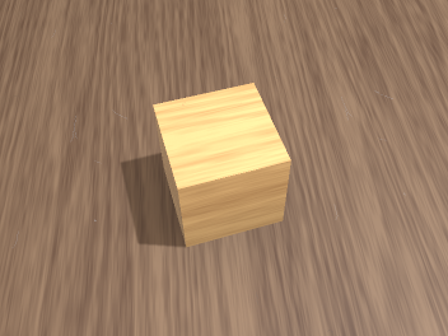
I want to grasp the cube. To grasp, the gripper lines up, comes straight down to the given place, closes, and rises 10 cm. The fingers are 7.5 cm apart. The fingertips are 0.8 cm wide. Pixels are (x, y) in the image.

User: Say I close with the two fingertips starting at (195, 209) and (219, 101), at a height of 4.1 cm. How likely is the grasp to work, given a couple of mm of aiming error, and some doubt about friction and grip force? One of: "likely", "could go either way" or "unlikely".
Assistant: could go either way
